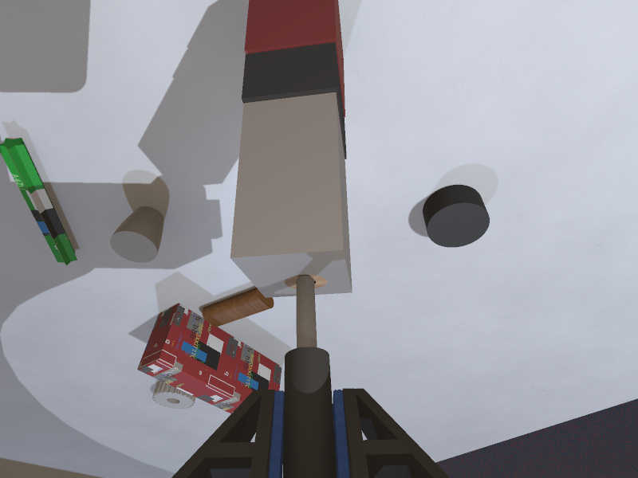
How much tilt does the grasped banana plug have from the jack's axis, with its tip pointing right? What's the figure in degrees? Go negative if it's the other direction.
-1
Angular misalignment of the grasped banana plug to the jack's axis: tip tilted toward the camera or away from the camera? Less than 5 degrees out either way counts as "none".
away
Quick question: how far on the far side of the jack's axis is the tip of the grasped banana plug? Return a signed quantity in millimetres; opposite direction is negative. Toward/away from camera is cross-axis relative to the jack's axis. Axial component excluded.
-4
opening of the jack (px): [305, 282]
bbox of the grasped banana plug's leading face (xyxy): [298, 275, 311, 282]
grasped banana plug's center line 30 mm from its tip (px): [308, 423]
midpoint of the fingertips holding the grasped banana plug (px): [308, 400]
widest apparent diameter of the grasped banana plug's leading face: 13 px
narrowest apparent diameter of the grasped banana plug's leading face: 7 px
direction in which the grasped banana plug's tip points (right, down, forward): [-0.04, -0.76, 0.65]
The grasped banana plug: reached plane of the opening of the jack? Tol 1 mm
yes
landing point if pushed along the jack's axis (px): [305, 276]
